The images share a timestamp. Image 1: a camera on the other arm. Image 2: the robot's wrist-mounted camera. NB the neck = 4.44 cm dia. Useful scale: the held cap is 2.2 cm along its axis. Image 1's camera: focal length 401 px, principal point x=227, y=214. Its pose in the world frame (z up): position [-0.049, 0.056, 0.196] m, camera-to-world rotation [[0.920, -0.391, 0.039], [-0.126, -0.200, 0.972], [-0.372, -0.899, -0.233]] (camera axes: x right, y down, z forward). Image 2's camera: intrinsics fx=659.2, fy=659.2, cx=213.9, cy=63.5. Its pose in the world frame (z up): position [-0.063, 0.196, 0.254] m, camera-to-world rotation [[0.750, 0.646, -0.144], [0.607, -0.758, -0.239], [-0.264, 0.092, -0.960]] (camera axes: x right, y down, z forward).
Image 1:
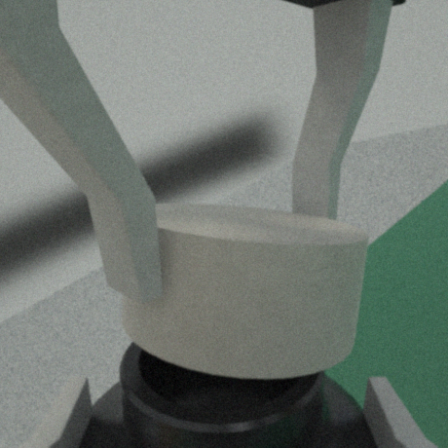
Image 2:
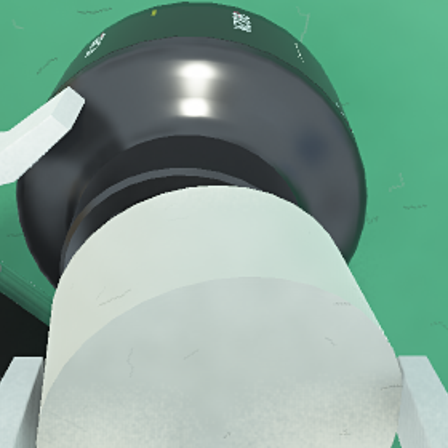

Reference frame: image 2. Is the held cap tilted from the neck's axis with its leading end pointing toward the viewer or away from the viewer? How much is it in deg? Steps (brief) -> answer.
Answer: If it were straight, the held cap would be seen about 42° from end-on
It's seen about 41° from end-on
Its rear end leans 42 - 41 = 1° toward the viewer, so its leading end points away from the viewer
So: 1° away

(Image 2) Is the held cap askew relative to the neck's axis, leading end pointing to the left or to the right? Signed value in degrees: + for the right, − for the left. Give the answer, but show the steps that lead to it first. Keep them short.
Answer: Leading end at x=204, y=316
20 mm back along its center line: x=224, y=417
If it were straight, that would be at x=200, y=419
The difference has a component of 23.5 px to the right
At about 7.28 px/mm, that's 23.5 / 7.28 = 3.2 mm
Its rear end leans asin(3.2 / 20) = 9° that way, so its leading end points to the left
So: -9

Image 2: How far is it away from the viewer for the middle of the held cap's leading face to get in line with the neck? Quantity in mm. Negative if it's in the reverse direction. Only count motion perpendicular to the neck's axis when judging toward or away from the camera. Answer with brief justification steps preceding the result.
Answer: Image 2: leading end at x=204, y=316, neck at x=185, y=281
Image 1: leading end at x=237, y=318, neck at x=222, y=351
Let g be the gap along the axis, d the offset away from image 2's camera, and s the offset to the right in image 2
s ≈ 3.6 mm
In image 2 it looks 5.2 mm out along the axis: 0.63 g + 0.78 d - 0.02 s = 5.2
In image 1 it looks 6.7 mm out along the axis: 0.83 g - 0.42 d + 0.35 s = 6.7
Solving: g = 7.1 mm, d = 1.0 mm
So: -1.0
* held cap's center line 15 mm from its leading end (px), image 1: x=243, y=252
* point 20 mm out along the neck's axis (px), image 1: x=220, y=266
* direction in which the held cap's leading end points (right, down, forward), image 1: [-0.09, 0.99, 0.13]
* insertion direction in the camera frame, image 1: [0.02, 0.97, 0.25]
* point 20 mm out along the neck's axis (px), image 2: x=178, y=371
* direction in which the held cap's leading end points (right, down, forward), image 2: [-0.15, -0.33, 0.93]
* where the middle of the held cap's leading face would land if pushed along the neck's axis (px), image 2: x=205, y=287
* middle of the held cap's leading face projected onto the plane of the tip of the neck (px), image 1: x=237, y=347

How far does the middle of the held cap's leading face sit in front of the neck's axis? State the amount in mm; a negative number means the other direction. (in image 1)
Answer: -1.6
